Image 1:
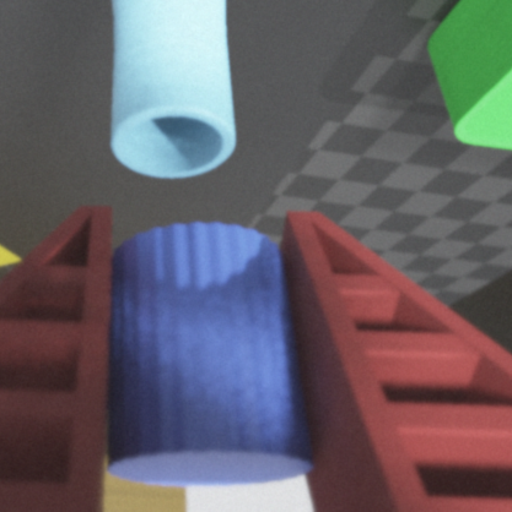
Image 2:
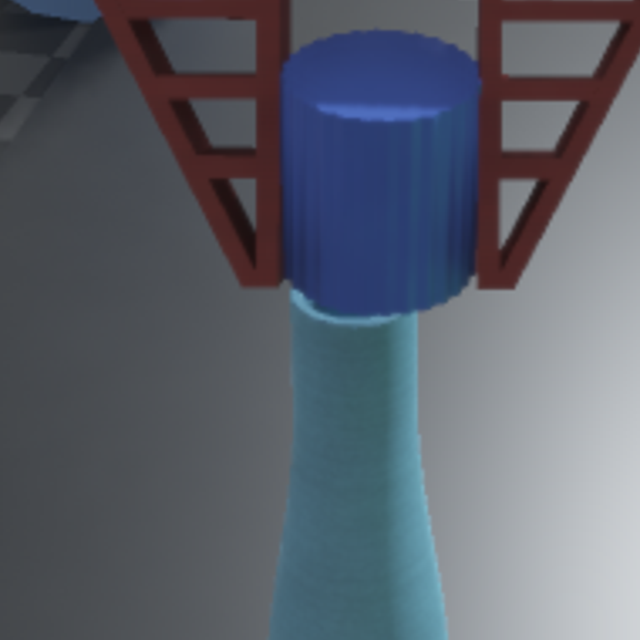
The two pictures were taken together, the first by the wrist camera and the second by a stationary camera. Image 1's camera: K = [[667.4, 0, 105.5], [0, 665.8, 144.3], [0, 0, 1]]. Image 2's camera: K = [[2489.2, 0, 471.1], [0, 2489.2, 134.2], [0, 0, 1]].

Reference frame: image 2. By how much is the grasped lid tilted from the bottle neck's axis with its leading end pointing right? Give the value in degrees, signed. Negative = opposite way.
-1

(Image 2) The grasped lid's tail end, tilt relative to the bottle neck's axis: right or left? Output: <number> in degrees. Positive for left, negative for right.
-1

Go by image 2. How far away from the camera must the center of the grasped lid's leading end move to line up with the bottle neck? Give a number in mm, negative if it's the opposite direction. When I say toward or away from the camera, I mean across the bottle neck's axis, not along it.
9

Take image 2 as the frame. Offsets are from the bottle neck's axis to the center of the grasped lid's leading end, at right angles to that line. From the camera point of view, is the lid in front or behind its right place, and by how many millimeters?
In front, 9 mm
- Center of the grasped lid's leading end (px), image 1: [194, 263]
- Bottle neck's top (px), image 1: [172, 146]
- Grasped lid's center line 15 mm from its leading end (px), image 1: [204, 408]
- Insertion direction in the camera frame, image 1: [0.03, -0.82, 0.57]
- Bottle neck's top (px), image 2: [353, 290]
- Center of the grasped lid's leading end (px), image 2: [378, 264]
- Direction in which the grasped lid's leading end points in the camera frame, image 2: [-0.03, 0.88, 0.47]
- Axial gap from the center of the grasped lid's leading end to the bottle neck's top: 9 mm
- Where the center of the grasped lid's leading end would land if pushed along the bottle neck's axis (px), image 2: [379, 342]
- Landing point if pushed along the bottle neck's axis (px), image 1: [190, 192]
